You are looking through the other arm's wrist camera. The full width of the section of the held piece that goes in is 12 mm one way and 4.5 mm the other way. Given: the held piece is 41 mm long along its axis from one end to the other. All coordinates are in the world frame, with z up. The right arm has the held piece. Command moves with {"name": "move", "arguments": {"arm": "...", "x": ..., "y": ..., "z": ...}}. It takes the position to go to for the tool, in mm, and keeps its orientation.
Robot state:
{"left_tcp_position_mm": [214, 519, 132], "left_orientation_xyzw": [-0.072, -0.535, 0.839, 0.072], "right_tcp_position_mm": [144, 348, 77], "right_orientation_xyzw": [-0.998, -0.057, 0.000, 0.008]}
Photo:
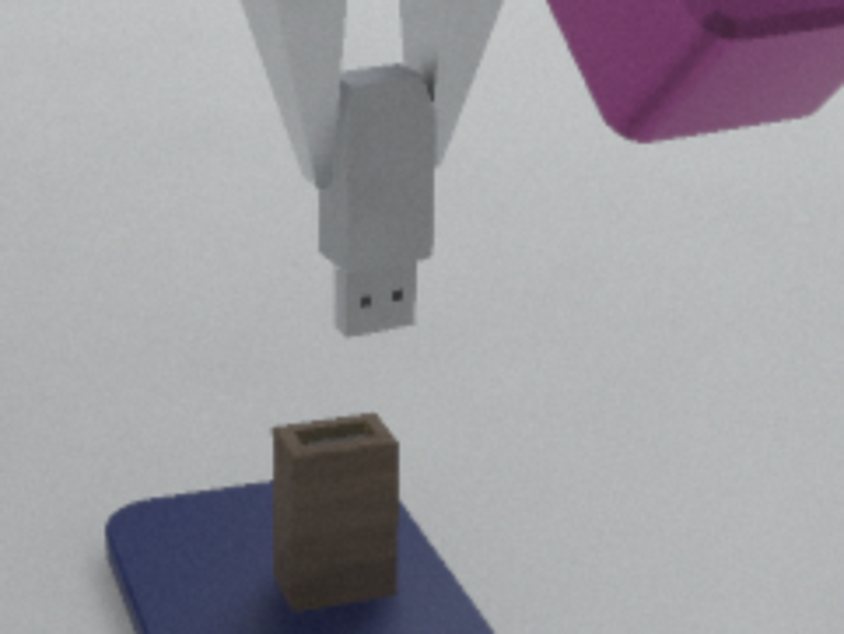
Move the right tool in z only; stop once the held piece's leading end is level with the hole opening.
{"name": "move", "arguments": {"arm": "right", "x": 144, "y": 348, "z": 59}}
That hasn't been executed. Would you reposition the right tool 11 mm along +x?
{"name": "move", "arguments": {"arm": "right", "x": 155, "y": 348, "z": 77}}
